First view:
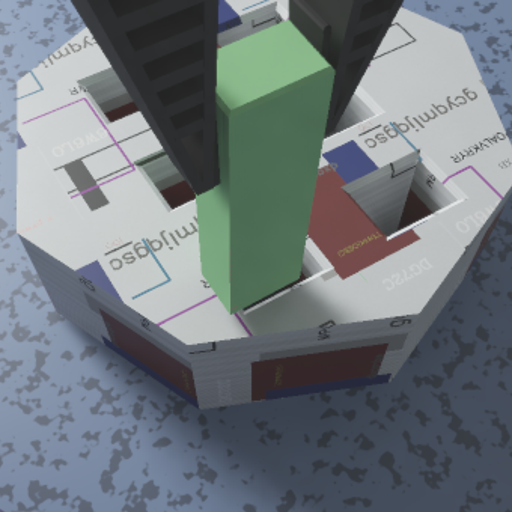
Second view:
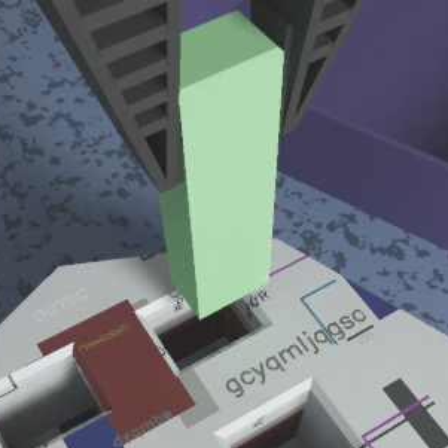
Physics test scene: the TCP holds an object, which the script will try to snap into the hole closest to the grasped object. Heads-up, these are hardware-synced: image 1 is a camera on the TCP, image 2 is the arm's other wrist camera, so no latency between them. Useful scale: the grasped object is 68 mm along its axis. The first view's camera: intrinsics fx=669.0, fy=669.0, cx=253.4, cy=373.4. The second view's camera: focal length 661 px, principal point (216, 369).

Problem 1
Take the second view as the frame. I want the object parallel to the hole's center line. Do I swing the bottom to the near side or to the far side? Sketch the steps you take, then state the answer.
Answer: If it were straight, the object would be seen about 34° from end-on
It's seen about 37° from end-on
Its upper end leans 37 - 34 = 3° to the far side, so its bottom points to the near side
Final answer: far side
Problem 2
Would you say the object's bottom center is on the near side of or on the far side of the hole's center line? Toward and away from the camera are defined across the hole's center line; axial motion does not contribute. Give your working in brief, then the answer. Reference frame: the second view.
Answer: The second view: bottom at (220, 283), hole at (203, 317)
The first view: bottom at (250, 277), hole at (266, 262)
Let g be the gap along the axis, d the offset away from the second view's camera, and s the offset to the right in the second view
s ≈ 4.4 mm
In the second view it looks 8.8 mm out along the axis: 0.52 g + 0.86 d - 0.02 s = 8.8
In the first view it looks -4.1 mm out along the axis: 0.59 g - 0.81 d - 0.04 s = -4.1
Solving: g = 4.1 mm, d = 7.8 mm
Final answer: far side
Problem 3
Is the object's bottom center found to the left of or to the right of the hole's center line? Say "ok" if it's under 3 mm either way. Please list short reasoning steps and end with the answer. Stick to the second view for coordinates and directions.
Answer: Bottom at (220, 283), hole at (203, 317)
Gap along the axis ≈ 4.1 mm
Pushed straight in, it lands at (219, 292)
Its miss has a component of 16.6 px right
Scale that way ≈ 3.78 px/mm
Offset = 16.6 / 3.78 = 4.4 mm
Final answer: right
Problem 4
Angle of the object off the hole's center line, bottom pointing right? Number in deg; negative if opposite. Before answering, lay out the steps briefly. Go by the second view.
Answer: Bottom at (220, 283)
50 mm back along its center line: (213, 129)
If it were straight, that would be at (221, 138)
The difference has a component of 7.4 px left
At about 5.13 px/mm, that's 7.4 / 5.13 = 1.4 mm
Its upper end leans asin(1.4 / 50) = 2° that way, so its bottom points right
Final answer: 2
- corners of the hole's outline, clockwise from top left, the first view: (208, 257), (287, 219), (324, 266), (244, 307)
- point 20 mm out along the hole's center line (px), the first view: (267, 213)
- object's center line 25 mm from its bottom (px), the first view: (253, 218)
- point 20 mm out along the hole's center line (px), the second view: (202, 273)
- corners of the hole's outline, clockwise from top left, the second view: (143, 313), (226, 271), (263, 322), (179, 367)
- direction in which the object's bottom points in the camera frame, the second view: [0.03, 0.49, 0.87]
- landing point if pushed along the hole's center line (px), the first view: (250, 286)
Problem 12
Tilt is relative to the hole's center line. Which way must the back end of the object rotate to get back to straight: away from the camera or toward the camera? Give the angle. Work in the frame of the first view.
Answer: Away from the camera, 3°
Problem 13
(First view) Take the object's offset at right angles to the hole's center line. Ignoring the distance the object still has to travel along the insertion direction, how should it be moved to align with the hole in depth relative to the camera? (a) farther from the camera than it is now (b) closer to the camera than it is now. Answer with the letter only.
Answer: a
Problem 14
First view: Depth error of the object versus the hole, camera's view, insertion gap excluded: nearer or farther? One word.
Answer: nearer
